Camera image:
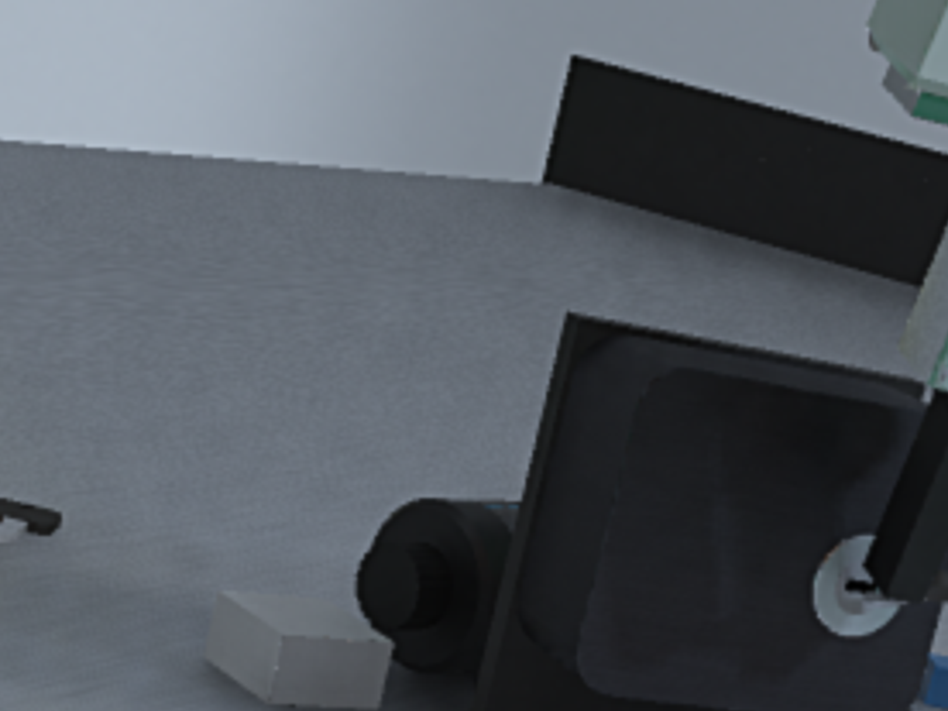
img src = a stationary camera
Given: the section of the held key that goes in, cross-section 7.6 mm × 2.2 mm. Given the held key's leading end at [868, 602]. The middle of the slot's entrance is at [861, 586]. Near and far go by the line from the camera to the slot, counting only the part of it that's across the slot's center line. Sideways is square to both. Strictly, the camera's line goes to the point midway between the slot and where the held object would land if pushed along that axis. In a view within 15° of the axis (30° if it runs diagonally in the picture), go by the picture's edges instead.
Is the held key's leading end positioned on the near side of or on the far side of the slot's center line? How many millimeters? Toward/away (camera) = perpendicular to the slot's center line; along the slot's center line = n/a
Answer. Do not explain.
3 mm to the far side
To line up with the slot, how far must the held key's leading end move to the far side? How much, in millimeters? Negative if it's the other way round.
-3
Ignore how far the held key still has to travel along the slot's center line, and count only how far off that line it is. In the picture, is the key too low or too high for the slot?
It's too low in the picture.
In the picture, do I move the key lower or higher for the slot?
Move it higher in the picture.
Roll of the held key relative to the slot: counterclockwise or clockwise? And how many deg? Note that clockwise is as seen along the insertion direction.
Hard to tell from this view: probably between 8.0 degrees clockwise and 21.0 degrees counterclockwise. A closer look or another angle would help.
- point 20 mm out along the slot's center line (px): [903, 612]
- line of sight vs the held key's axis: 33.5 degrees
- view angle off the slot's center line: 33.6 degrees
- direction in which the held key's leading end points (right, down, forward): [-0.50, 0.11, 0.86]
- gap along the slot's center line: 1 mm
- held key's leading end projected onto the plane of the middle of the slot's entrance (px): [865, 600]
